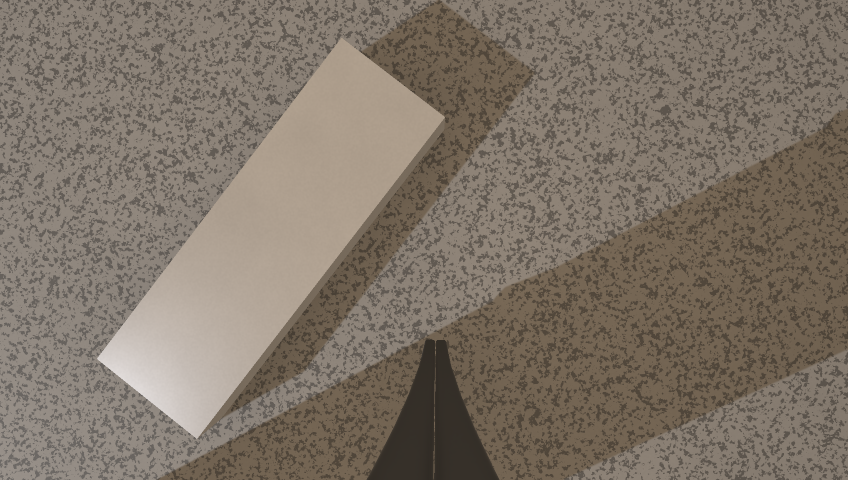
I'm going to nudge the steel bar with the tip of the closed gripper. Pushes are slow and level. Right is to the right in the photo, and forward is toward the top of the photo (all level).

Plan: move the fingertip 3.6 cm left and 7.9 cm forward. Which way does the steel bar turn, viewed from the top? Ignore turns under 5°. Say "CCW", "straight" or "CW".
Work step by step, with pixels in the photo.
The push goes from [435, 360] to [320, 106].
In the photo, it goes mostly up.
The center of mass is at [277, 239].
The push's line passes right of the center of mass.
Pushing up, right of the center of mass, turns it counterclockwise.
Answer: CCW
